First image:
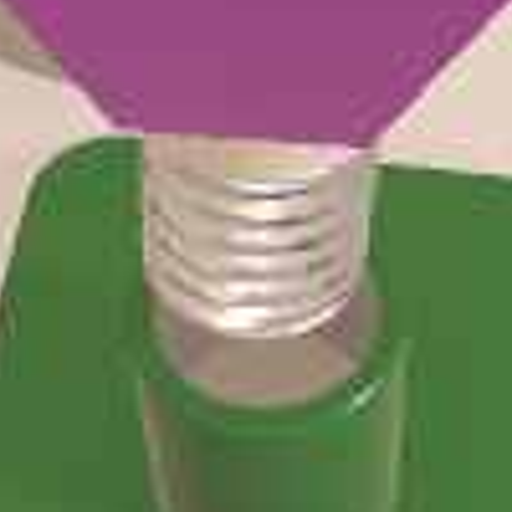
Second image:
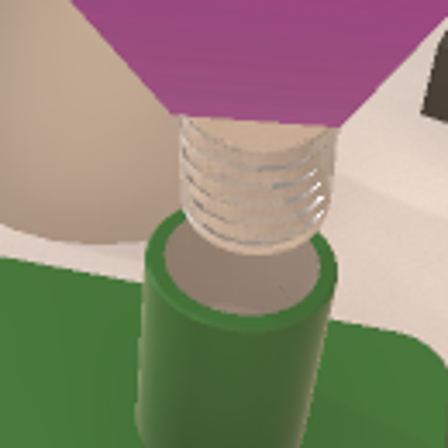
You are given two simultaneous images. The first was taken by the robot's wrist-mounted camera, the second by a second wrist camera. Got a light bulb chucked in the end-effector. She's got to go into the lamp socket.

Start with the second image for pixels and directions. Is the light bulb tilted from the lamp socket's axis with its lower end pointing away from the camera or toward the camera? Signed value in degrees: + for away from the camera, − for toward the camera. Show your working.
Lower end at (255, 202)
10 mm back along its center line: (258, 137)
If it were straight, that would be at (265, 130)
The difference has a component of 7.4 px toward the camera
At about 5.73 px/mm, that's 7.4 / 5.73 = 1.3 mm
Its top leans asin(1.3 / 10) = 7° that way, so its lower end points away from the camera
=> 7
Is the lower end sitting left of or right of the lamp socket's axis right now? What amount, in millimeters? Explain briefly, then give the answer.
Lower end at (255, 202), lamp socket at (242, 259)
Gap along the axis ≈ 8.0 mm
Pushed straight in, it lands at (248, 254)
Its miss has a component of 4.8 px right
Scale that way ≈ 8.55 px/mm
Offset = 4.8 / 8.55 = 0.6 mm
=> 0.6 mm right
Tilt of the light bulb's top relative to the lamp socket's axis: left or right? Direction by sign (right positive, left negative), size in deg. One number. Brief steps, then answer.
Lower end at (255, 202)
10 mm back along its center line: (258, 137)
If it were straight, that would be at (265, 130)
The difference has a component of 6.2 px left
At about 9.46 px/mm, that's 6.2 / 9.46 = 0.7 mm
Its top leans asin(0.7 / 10) = 4° that way, so its lower end points right
=> -4
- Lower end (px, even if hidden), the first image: (254, 260)
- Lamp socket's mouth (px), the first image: (266, 309)
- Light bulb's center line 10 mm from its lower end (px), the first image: (259, 164)
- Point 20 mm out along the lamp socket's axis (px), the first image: (256, 149)
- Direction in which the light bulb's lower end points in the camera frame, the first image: [-0.06, 0.59, 0.81]
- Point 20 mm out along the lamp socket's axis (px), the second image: (261, 119)
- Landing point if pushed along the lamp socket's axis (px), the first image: (258, 319)
